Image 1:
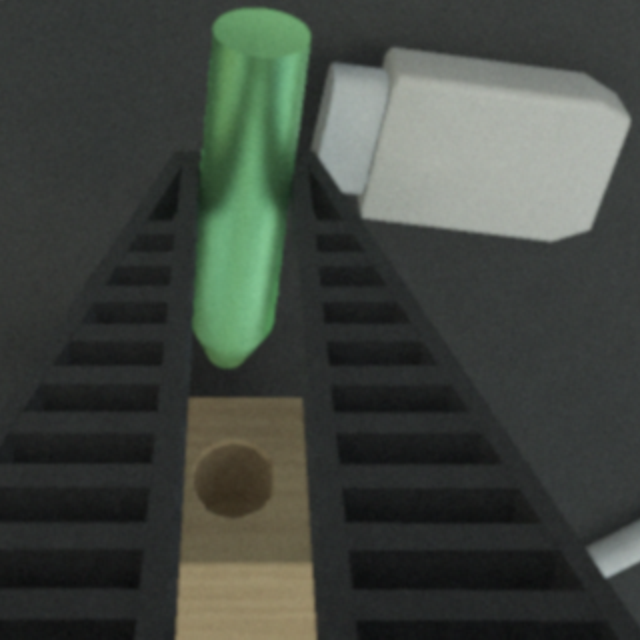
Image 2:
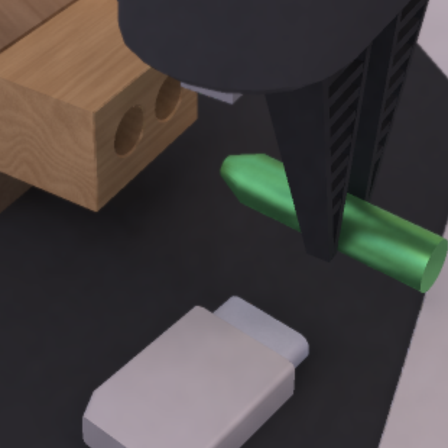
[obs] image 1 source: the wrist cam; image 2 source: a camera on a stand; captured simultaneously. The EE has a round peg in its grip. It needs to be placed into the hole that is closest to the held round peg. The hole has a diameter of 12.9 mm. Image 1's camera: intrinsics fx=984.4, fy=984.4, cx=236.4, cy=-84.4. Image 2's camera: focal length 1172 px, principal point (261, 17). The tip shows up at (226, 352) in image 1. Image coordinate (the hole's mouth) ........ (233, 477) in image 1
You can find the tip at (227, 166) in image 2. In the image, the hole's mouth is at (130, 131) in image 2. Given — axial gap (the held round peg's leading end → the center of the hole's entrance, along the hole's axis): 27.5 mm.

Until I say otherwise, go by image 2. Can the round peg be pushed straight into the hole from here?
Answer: No. Tilt the round peg's rear end 4° toward the top of the picture and 3° to the far side, pivoting on its tip. Move the round peg 0.8 mm to the near side. Then guide it straight in.
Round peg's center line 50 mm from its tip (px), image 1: (257, 70)
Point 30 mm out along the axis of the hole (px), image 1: (232, 341)
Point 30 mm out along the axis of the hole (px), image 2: (234, 171)
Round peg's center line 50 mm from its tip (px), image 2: (410, 254)
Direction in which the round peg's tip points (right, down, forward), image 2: [-0.82, -0.33, 0.46]
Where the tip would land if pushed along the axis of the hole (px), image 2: (132, 130)
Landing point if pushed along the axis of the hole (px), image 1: (228, 476)
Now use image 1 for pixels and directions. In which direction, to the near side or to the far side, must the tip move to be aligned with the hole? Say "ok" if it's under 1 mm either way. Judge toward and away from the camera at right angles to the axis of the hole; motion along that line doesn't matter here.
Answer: ok
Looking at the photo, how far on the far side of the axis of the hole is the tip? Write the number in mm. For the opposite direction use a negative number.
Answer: 0.2
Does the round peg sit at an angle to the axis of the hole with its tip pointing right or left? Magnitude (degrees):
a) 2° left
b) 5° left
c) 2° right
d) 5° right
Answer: b
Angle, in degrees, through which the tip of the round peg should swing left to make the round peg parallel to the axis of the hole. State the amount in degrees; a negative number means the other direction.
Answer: -5
